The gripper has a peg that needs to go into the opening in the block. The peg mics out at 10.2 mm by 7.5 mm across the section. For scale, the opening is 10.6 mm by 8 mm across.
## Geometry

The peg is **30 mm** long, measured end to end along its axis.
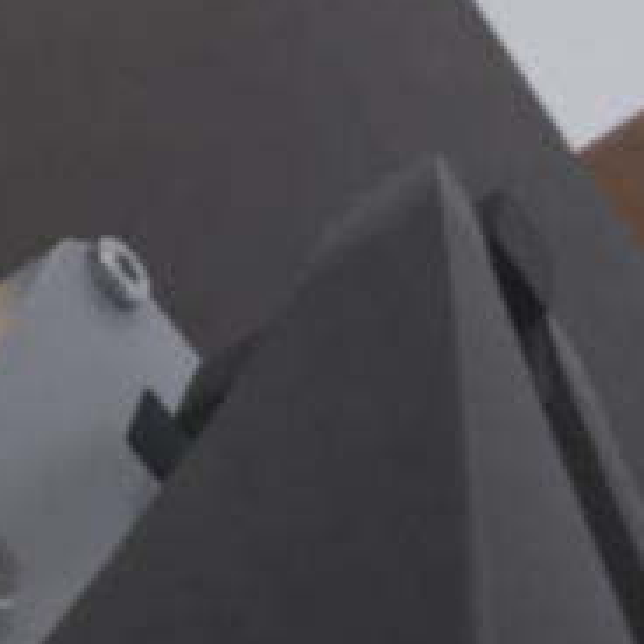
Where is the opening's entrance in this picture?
(165, 447)
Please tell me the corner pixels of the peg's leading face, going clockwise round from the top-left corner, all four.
(201, 358), (254, 426), (229, 491), (171, 419)
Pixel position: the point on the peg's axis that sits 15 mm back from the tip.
(366, 337)
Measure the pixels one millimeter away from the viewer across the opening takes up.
4.9
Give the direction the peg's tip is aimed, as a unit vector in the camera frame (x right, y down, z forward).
[-0.83, 0.47, 0.31]
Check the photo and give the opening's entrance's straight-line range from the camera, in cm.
14.1 cm
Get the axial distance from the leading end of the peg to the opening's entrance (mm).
4
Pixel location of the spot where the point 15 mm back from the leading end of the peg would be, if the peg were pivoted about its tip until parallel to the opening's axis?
(368, 327)
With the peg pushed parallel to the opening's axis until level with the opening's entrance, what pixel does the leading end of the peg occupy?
(170, 450)
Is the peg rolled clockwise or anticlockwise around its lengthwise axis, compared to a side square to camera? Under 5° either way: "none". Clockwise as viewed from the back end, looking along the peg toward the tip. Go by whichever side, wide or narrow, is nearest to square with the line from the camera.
Anticlockwise
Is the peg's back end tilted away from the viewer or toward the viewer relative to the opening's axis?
Toward
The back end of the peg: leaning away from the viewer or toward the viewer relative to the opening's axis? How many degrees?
6° toward
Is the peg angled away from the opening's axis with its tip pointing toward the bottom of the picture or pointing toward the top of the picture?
Up
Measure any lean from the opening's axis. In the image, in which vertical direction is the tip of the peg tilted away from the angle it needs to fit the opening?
Up
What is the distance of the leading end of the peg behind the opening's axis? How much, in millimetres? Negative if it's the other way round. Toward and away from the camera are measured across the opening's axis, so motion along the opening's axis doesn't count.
+1
